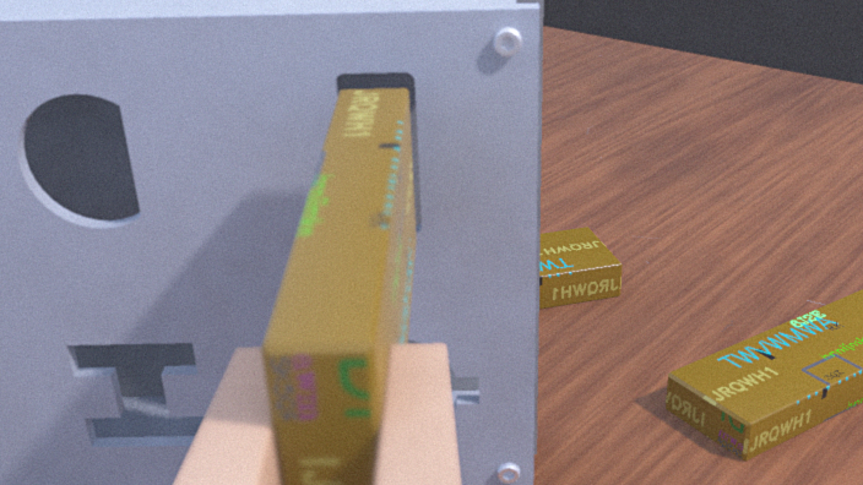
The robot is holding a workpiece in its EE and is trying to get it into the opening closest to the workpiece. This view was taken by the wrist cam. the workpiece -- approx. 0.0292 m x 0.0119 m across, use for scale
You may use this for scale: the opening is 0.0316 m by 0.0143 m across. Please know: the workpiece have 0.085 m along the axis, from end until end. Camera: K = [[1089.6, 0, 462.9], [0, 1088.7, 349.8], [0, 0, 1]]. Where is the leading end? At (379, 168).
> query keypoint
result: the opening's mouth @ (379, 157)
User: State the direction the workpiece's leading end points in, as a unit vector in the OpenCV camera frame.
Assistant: [0.00, -0.52, 0.85]
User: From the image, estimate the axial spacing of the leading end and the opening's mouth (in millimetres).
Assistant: 7.7 mm
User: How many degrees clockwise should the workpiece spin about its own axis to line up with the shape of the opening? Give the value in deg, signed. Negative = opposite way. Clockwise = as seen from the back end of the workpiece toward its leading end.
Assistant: 0
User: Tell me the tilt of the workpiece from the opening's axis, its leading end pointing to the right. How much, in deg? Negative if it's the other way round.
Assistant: 0
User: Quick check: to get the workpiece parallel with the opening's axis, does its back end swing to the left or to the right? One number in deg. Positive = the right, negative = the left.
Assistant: 0
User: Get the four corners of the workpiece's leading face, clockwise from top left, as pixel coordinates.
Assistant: (343, 92), (404, 90), (412, 238), (355, 239)
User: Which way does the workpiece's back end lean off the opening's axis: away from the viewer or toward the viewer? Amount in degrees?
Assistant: 0°
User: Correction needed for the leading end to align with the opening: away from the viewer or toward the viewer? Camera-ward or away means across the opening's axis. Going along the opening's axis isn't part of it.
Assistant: away
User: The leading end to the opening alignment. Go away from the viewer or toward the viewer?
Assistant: away
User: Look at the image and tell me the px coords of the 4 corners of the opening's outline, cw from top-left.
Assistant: (333, 73), (414, 71), (422, 234), (348, 235)
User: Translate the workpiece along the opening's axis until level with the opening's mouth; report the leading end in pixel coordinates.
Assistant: (382, 152)
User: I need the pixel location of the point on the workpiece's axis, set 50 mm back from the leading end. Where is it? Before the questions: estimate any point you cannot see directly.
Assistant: (355, 304)
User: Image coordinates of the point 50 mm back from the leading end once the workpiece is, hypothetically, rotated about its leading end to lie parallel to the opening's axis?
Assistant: (354, 305)
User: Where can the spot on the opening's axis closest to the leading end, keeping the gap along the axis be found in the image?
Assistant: (376, 173)
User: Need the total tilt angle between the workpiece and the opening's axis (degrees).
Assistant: 0°
